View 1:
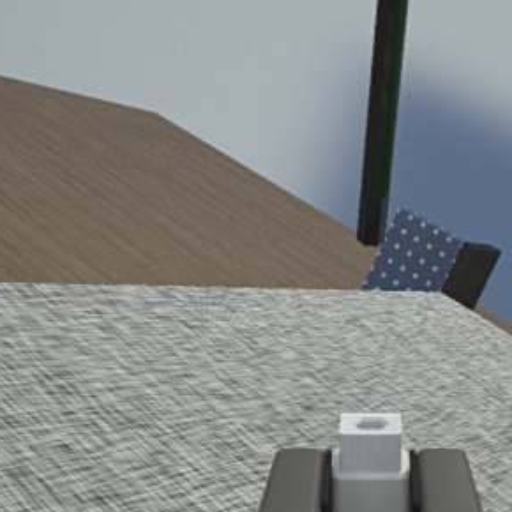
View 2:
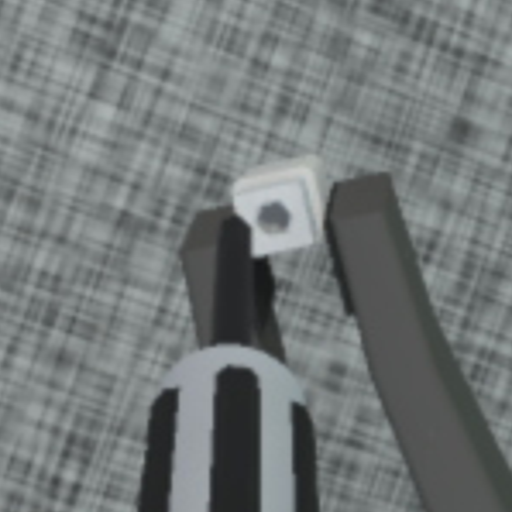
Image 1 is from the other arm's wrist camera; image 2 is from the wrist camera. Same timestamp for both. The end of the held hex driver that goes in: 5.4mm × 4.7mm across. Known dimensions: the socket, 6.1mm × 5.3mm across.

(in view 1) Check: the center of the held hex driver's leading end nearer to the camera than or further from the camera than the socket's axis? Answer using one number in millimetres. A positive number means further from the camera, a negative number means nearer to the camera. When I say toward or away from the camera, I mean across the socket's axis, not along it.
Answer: 4
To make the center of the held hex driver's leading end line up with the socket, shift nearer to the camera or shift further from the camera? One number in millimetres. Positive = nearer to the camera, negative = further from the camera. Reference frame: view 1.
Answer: 4
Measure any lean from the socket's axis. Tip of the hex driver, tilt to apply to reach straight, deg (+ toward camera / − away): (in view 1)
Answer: 14°
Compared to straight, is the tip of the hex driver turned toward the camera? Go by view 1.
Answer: No
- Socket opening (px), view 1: x=370, y=423
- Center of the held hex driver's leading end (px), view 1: x=370, y=241
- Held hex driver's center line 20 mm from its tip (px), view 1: x=379, y=142
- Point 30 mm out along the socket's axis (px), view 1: x=370, y=268
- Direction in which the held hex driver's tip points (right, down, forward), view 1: [-0.08, 0.91, 0.40]
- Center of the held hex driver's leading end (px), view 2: x=234, y=230
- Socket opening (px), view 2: x=272, y=220
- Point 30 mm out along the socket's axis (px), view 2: x=246, y=254
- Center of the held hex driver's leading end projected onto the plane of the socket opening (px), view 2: x=266, y=193
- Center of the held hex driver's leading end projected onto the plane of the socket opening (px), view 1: x=370, y=414
